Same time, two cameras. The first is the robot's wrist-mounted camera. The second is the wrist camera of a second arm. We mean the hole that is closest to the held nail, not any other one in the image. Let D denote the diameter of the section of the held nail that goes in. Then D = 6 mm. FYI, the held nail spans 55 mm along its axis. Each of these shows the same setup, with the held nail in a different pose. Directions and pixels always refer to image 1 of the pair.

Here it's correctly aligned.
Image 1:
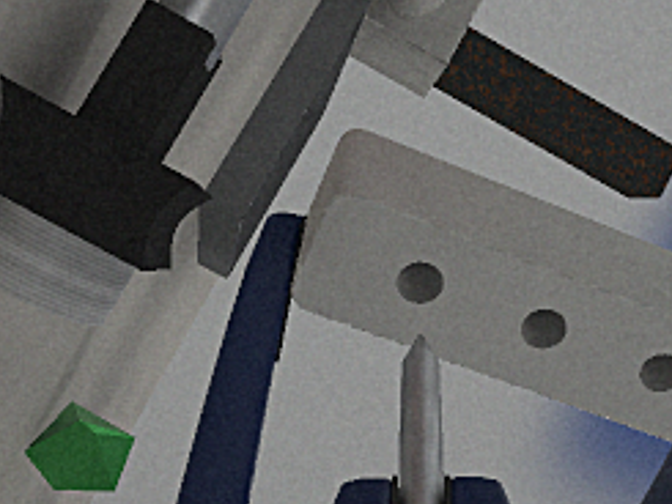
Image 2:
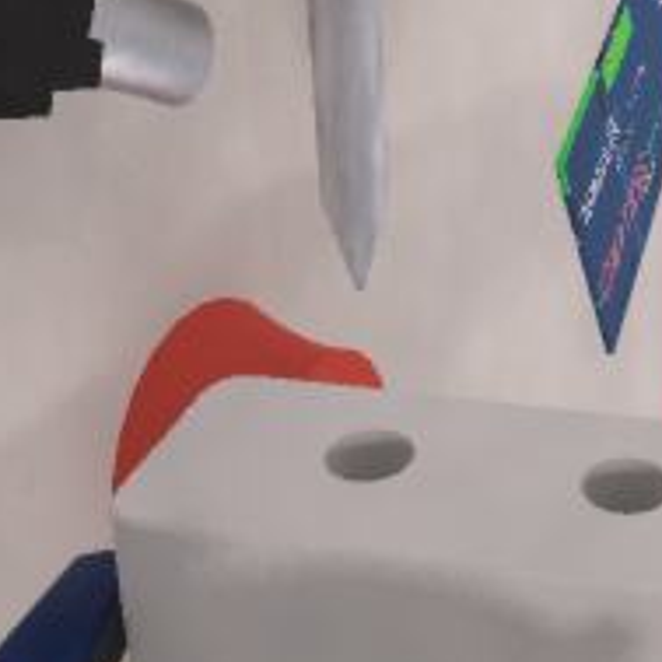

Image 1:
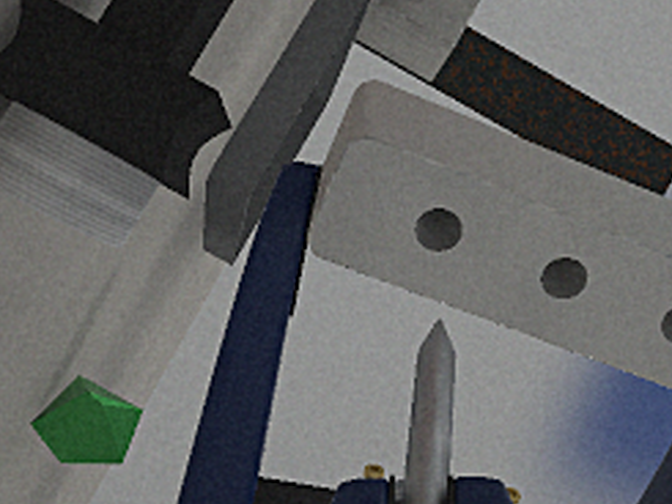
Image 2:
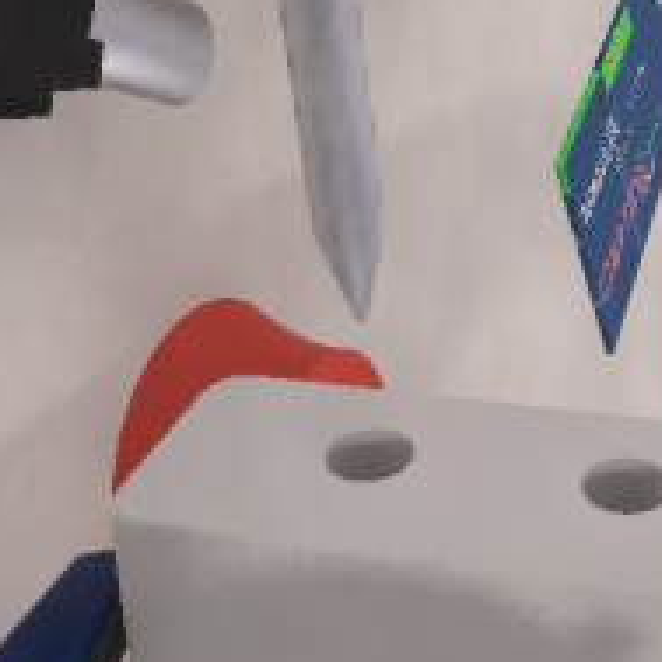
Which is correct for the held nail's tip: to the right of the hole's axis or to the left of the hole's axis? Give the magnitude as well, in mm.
left, 0.5 mm
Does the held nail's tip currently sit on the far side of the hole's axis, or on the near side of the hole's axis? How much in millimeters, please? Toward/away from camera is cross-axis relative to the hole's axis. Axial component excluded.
far side, 7.5 mm
